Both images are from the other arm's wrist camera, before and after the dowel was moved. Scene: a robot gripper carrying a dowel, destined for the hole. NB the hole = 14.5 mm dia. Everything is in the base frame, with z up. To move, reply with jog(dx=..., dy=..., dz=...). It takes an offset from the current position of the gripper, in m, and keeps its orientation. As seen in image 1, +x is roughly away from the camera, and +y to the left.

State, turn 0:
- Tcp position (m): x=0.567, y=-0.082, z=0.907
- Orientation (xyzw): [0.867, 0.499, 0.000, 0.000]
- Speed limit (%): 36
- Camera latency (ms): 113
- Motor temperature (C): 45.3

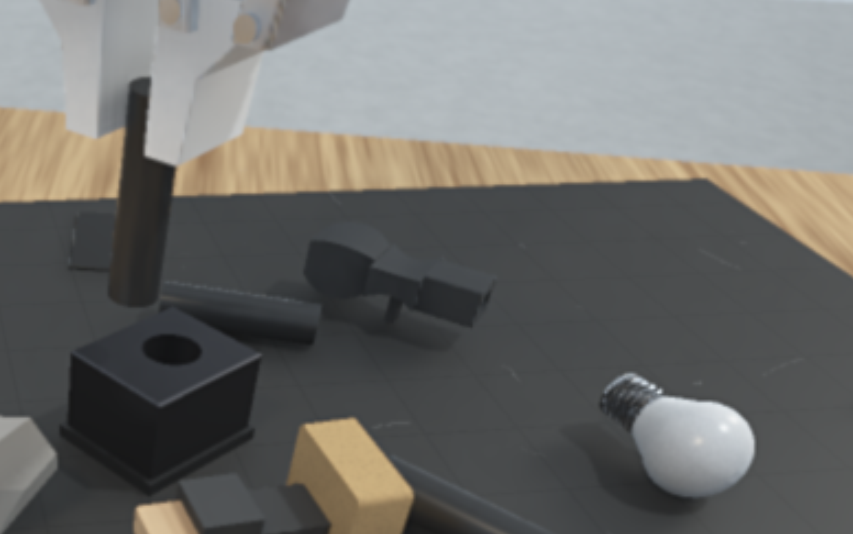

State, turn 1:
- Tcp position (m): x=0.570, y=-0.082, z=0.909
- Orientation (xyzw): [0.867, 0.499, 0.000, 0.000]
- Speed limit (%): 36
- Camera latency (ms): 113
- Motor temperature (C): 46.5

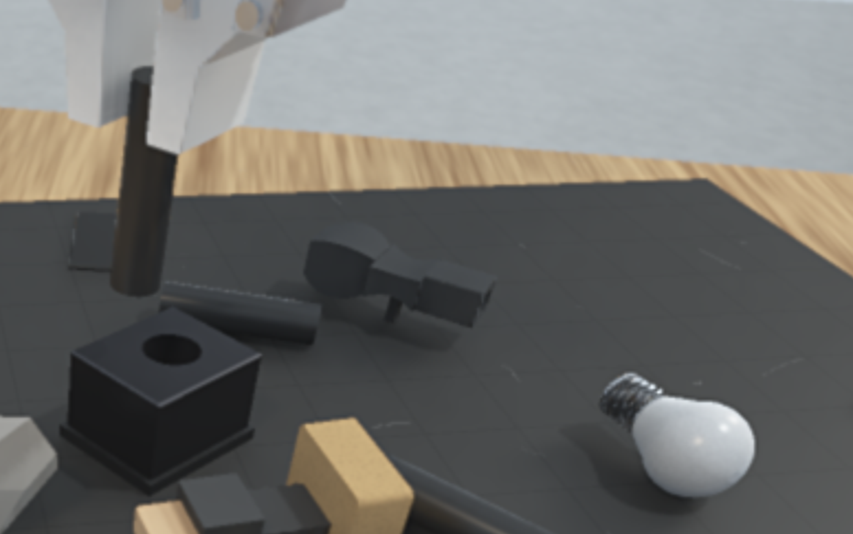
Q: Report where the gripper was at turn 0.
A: x=0.567, y=-0.082, z=0.907
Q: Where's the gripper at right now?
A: x=0.570, y=-0.082, z=0.909
